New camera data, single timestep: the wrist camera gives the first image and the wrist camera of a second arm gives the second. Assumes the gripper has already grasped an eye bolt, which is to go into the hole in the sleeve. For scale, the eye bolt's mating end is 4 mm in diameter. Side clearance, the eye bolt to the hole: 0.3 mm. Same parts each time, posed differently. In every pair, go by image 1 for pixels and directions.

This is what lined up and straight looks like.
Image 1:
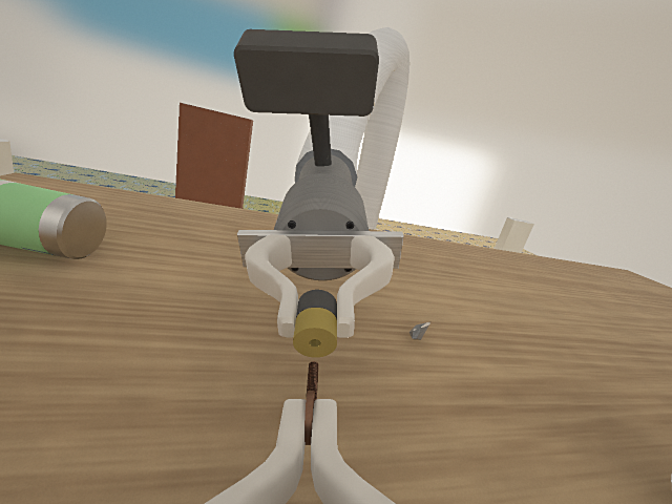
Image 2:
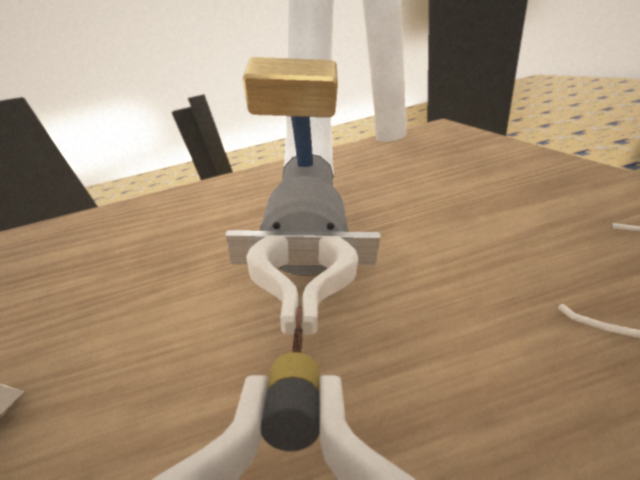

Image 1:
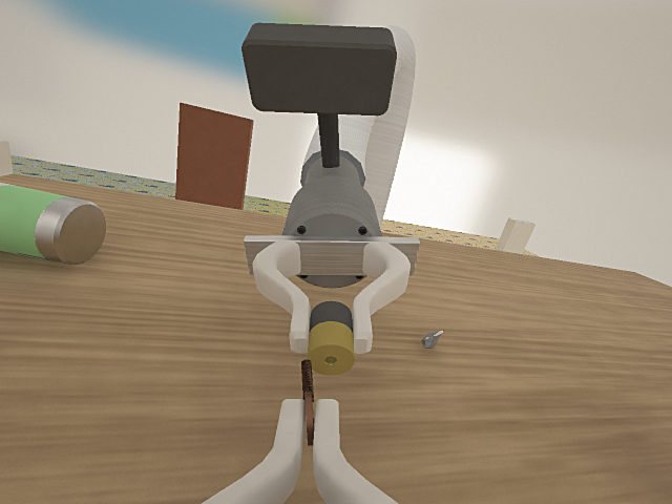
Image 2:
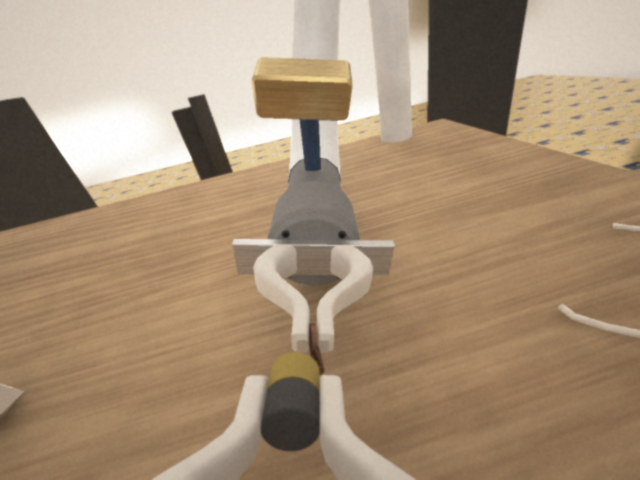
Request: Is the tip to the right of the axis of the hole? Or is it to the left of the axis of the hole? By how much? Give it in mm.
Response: left, 9.4 mm
